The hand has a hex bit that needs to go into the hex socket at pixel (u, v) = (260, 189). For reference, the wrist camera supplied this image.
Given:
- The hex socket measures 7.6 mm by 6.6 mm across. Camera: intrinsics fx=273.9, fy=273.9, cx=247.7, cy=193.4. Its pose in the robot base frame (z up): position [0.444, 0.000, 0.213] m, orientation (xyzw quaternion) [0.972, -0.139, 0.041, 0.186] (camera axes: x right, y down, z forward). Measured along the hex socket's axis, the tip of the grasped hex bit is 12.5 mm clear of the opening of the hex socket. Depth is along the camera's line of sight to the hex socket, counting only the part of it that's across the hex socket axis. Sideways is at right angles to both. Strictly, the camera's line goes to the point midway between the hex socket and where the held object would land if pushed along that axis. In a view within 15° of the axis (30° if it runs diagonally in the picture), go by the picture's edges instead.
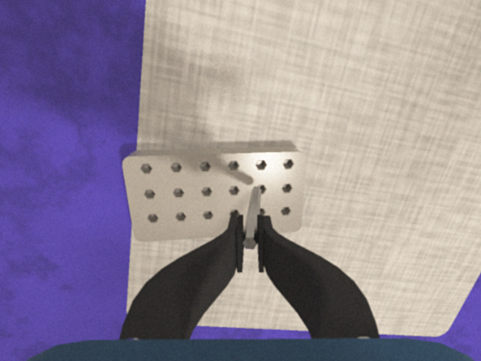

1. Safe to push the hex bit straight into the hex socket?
Not yet. Swing the hex bit's tail end 10° right and 7° to the far side, pivoting on its leading end. Move the hex bit 3.1 mm right and 6.2 mm to the far side. Then slide it straight in.
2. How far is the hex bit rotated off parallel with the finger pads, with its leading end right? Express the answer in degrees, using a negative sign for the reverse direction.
3
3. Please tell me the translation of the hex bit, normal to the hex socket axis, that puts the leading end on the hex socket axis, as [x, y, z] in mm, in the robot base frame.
[4.1, -5.5, 0.0]
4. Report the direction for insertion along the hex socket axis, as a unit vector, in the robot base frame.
[0.00, 0.00, -1.00]
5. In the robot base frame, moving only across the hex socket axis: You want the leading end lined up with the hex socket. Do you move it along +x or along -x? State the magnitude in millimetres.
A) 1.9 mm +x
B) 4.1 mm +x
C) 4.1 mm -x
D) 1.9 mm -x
B
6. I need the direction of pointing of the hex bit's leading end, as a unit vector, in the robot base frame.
[0.18, -0.08, -0.98]
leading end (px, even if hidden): x=256, y=190
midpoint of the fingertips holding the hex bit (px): x=250, y=231
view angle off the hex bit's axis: 18°
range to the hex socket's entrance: 20.8 cm
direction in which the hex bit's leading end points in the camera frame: [0.07, -0.32, 0.94]
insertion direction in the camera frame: [-0.13, -0.35, 0.93]
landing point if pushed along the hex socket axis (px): x=253, y=184
